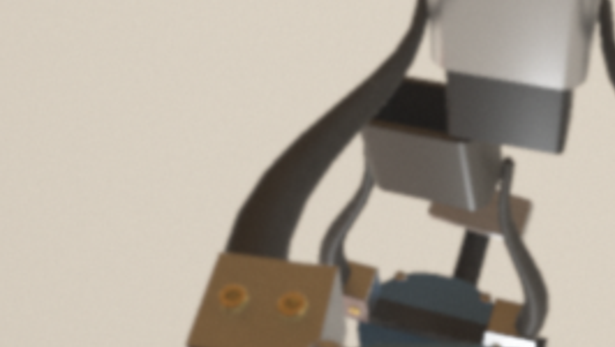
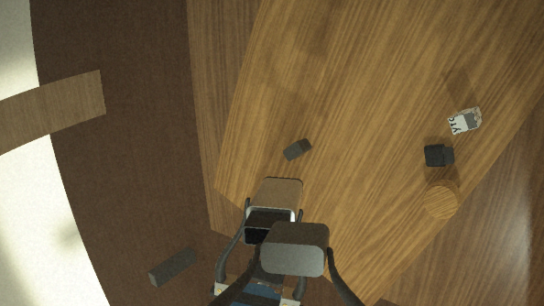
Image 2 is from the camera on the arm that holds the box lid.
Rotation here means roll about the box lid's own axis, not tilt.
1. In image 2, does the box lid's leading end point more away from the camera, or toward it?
Away
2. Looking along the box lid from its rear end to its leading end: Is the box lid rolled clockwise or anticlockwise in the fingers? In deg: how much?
5 degrees anticlockwise
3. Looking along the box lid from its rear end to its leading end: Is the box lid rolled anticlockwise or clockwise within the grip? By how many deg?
5 degrees anticlockwise
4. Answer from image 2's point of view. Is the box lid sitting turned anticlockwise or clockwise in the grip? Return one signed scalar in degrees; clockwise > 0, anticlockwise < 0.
-5
